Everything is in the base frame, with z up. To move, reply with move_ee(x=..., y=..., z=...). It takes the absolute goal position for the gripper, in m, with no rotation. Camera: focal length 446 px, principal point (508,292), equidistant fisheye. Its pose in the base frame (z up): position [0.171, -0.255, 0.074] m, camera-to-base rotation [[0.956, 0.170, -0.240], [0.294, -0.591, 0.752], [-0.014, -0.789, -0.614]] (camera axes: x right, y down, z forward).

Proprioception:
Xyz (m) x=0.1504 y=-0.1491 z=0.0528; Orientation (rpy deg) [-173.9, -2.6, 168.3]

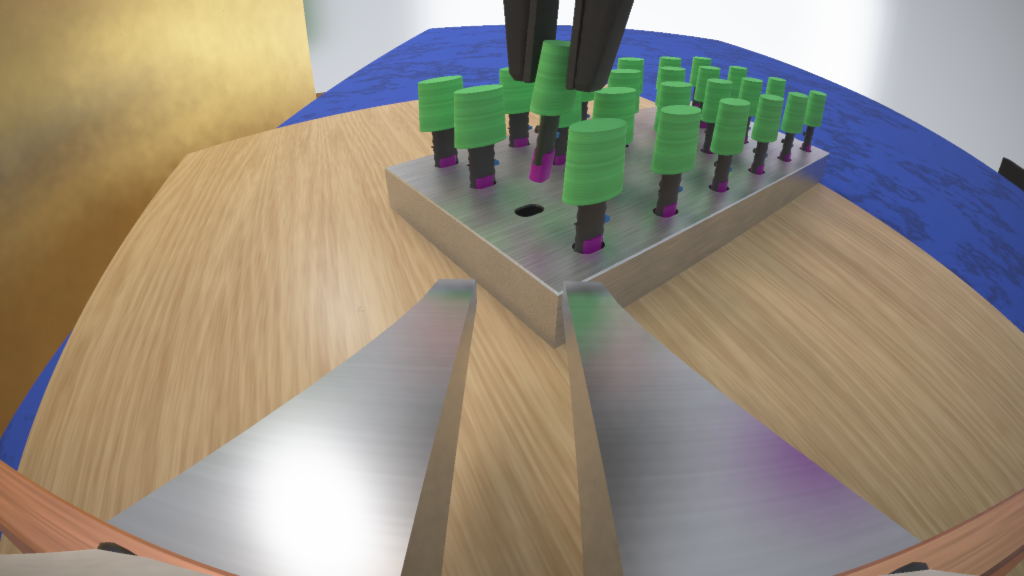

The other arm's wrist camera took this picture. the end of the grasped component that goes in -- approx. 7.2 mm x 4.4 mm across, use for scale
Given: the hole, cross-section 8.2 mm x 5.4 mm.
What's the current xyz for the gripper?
x=0.1504 y=-0.1491 z=0.0528
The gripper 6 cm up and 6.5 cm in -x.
move_ee(x=0.0854, y=-0.1491, z=0.1128)
